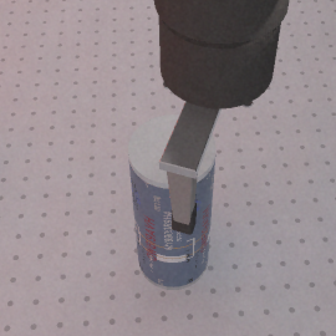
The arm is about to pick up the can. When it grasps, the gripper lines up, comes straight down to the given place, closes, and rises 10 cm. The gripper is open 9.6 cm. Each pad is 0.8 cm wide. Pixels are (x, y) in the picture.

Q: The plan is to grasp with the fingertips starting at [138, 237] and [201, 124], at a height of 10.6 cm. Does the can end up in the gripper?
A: Yes.
